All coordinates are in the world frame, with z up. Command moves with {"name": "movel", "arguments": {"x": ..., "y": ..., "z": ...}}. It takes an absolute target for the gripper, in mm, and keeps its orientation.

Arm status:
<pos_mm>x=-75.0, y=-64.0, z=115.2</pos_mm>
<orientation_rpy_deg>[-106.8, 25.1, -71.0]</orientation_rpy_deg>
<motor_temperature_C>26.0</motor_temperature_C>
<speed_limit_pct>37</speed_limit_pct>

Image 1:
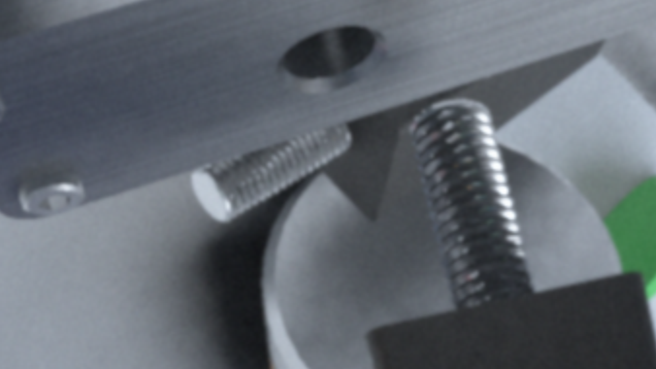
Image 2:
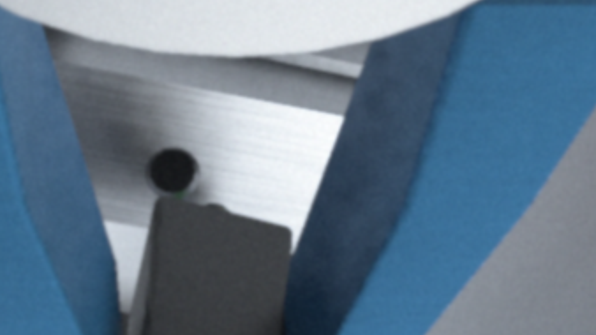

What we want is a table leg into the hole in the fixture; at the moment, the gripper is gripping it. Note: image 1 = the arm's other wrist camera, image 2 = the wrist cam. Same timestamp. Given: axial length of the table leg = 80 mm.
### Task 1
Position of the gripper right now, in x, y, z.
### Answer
x=-75.0, y=-64.0, z=115.2
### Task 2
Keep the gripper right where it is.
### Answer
{"name": "movel", "arguments": {"x": -75.0, "y": -64.0, "z": 115.2}}
